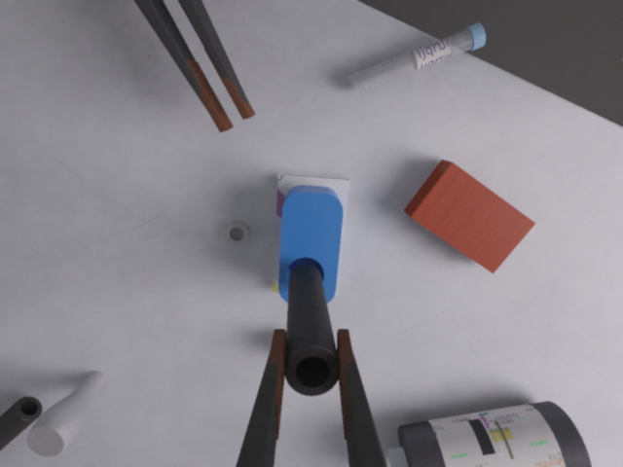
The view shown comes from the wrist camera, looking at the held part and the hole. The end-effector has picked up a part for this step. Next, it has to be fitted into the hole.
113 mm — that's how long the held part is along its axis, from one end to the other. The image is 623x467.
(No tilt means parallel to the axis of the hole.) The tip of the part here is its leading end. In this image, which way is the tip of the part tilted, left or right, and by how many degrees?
Left, 1.5 degrees
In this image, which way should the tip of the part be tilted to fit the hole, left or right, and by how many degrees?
Right, 1.5 degrees
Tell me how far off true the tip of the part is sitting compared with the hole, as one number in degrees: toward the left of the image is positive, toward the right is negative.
1.5°
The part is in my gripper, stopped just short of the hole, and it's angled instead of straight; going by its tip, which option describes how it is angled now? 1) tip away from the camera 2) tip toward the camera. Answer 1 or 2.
1
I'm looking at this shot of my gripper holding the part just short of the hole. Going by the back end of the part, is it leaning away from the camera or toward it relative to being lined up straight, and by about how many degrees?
Toward the camera, 3.8°
